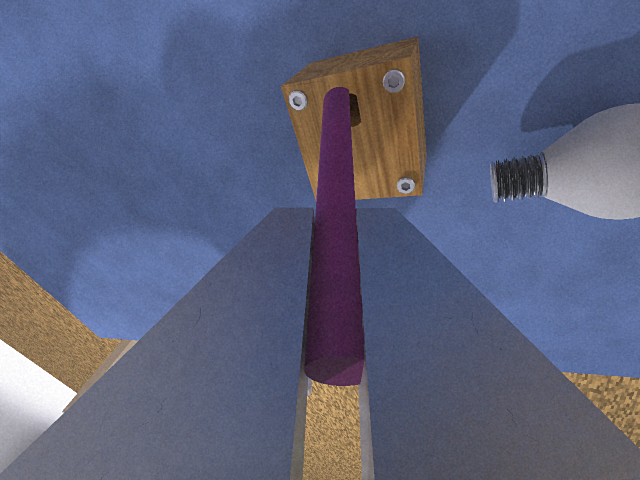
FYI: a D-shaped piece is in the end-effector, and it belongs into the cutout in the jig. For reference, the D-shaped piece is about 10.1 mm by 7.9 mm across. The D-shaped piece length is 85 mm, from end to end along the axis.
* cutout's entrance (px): [348, 110]
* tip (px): [339, 103]
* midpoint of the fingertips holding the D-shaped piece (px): [334, 229]
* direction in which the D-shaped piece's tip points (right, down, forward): [0.04, -0.72, 0.69]
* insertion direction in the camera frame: [0.28, -0.63, 0.72]
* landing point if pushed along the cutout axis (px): [345, 94]

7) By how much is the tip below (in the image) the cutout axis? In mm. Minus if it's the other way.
-5.2

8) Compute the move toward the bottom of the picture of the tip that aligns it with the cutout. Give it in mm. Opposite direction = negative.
5.2

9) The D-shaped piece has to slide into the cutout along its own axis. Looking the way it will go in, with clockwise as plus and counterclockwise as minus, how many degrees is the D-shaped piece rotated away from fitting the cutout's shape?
+15°

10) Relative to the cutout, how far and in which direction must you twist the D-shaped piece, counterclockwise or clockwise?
Twist it 15° counterclockwise.

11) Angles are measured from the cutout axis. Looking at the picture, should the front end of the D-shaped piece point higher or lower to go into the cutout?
lower
